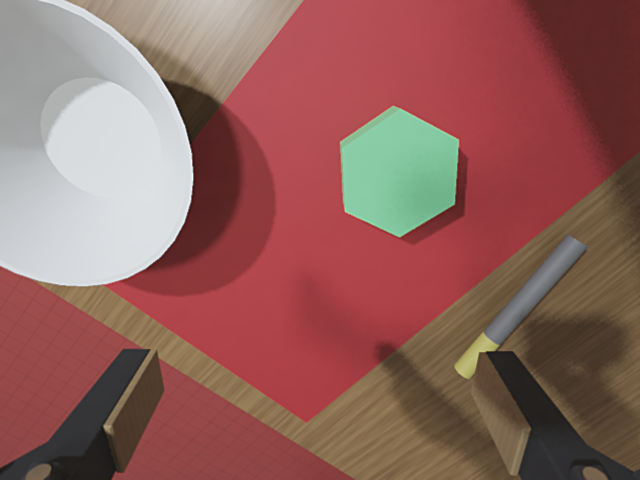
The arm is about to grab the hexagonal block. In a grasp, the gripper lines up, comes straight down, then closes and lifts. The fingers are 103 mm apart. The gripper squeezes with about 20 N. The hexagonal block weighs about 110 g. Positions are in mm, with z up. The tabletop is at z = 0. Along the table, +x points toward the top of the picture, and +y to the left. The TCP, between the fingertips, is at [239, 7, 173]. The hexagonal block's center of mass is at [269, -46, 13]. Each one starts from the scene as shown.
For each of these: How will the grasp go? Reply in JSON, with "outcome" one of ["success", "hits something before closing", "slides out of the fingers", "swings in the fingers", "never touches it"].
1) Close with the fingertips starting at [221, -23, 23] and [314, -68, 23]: {"outcome": "success"}
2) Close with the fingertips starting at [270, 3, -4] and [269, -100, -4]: {"outcome": "hits something before closing"}
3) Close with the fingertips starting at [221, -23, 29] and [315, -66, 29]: {"outcome": "never touches it"}
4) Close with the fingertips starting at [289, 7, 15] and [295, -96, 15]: {"outcome": "success"}
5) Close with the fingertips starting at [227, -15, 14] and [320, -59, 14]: {"outcome": "success"}
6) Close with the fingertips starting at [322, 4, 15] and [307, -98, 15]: {"outcome": "slides out of the fingers"}
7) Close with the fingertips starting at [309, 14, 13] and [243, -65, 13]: {"outcome": "hits something before closing"}
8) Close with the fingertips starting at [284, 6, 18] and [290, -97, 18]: {"outcome": "success"}
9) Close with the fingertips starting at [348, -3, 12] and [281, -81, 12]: {"outcome": "hits something before closing"}
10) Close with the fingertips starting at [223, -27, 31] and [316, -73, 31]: {"outcome": "never touches it"}
